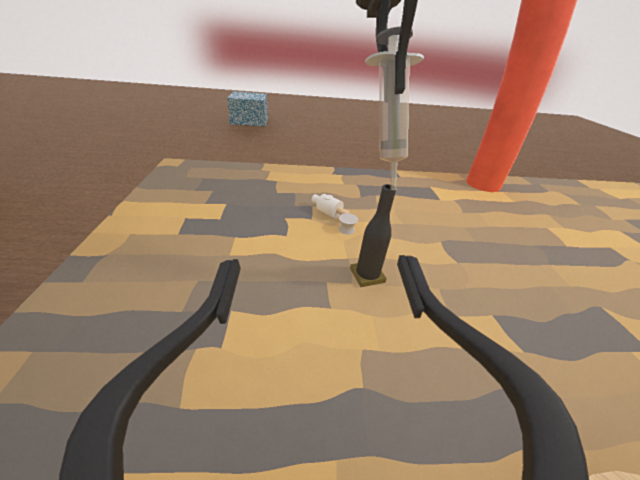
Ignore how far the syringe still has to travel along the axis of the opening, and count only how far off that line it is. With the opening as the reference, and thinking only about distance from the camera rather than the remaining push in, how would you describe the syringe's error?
Closer to the camera than the target

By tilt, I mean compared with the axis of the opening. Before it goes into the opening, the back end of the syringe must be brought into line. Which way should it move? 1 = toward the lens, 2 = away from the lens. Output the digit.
1

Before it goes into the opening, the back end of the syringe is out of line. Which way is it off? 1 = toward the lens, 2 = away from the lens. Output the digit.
2

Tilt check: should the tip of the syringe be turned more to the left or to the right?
left

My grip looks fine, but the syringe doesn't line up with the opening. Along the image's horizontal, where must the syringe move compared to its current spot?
To the left of it.

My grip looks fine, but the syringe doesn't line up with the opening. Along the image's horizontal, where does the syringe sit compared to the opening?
To the right of it.
